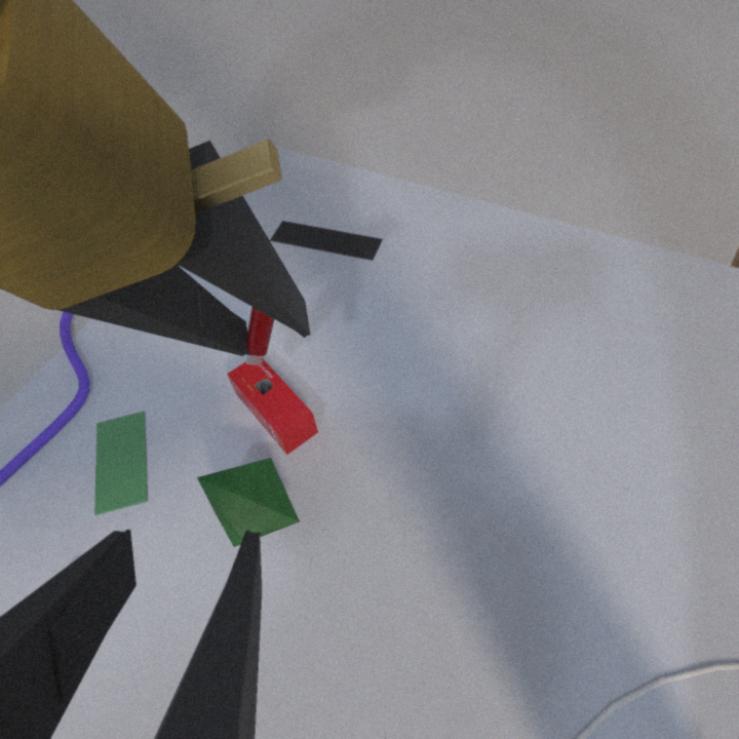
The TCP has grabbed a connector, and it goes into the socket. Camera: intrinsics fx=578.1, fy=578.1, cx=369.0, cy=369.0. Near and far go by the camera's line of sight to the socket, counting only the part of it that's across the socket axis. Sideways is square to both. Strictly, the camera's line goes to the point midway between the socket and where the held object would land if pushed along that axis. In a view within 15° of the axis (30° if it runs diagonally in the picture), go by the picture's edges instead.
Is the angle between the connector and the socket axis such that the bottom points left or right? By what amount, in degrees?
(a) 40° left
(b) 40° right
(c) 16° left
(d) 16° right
c
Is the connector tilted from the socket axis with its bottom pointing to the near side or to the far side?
far side
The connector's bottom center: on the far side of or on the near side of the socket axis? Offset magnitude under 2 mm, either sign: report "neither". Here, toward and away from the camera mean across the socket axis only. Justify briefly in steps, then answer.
Bottom at (254, 358), socket at (264, 385)
Gap along the axis ≈ 24.8 mm
Pushed straight in, it lands at (265, 386)
Its miss has a component of 1.3 px to the near side
Scale that way ≈ 1.55 px/mm
Offset = 1.3 / 1.55 = 0.8 mm
Answer: neither
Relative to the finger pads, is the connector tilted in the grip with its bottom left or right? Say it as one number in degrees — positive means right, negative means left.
-35
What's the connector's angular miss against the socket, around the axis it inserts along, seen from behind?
36 degrees clockwise
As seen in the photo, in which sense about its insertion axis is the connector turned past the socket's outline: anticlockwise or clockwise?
clockwise
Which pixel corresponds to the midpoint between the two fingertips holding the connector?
(274, 329)
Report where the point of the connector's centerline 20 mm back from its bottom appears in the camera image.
(258, 335)
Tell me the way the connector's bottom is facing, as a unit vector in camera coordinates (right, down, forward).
[-0.26, 0.50, 0.82]
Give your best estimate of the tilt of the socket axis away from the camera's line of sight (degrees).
37°
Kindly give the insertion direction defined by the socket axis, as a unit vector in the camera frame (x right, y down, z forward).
[0.07, 0.59, 0.81]
